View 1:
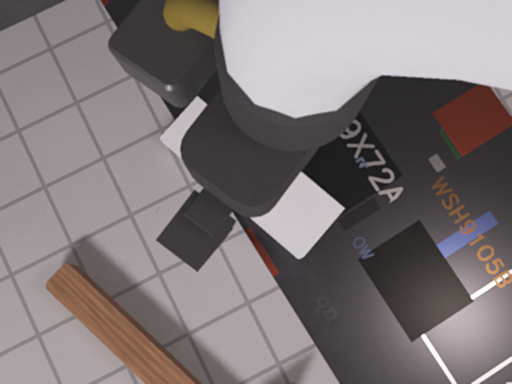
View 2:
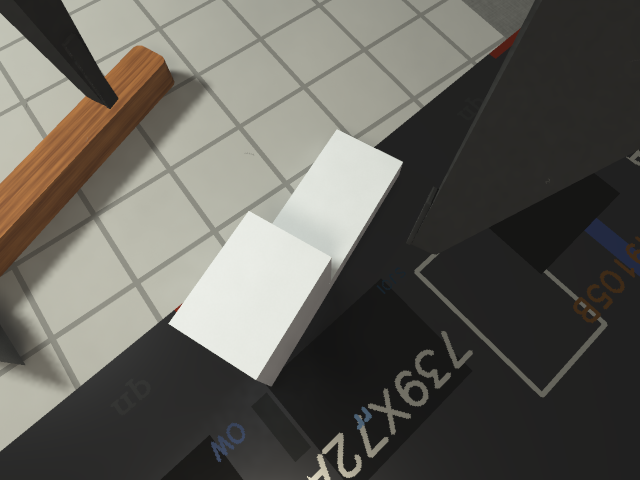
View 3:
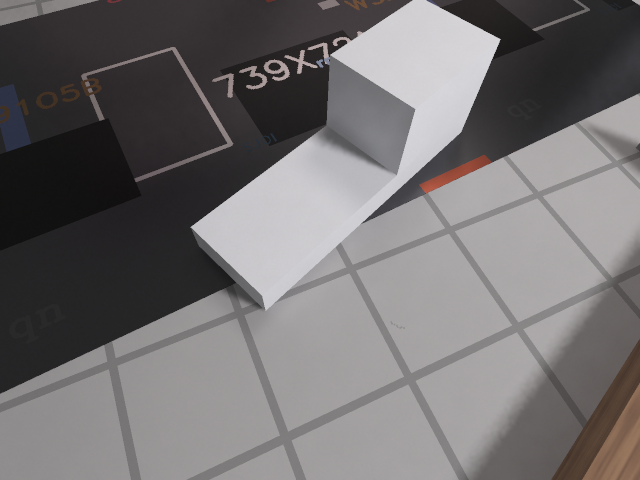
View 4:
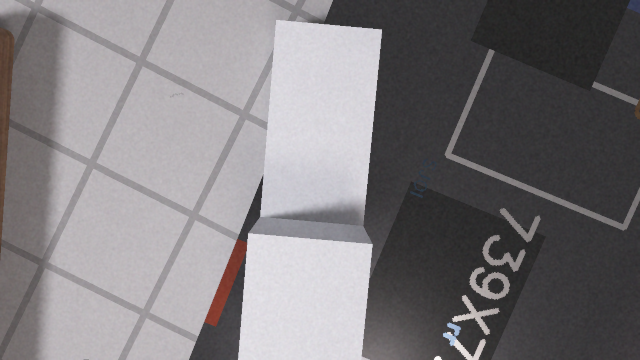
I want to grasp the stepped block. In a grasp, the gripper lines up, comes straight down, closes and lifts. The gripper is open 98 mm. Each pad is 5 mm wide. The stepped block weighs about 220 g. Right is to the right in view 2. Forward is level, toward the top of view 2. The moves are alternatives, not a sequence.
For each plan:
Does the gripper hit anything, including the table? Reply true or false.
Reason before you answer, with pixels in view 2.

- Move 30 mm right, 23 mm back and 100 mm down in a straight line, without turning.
Path of the gripper's tip: (252, 166) to (344, 312)
Height above the table: 145 mm to 45 mm
After 93 mm, a finger hits the stepped block at (241, 258).
Answer: true

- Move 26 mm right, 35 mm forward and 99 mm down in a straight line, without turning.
Path of the gripper's tip: (252, 166) to (334, 202)
Height above the table: 145 mm to 46 mm
Nothing is in the way.
Answer: false
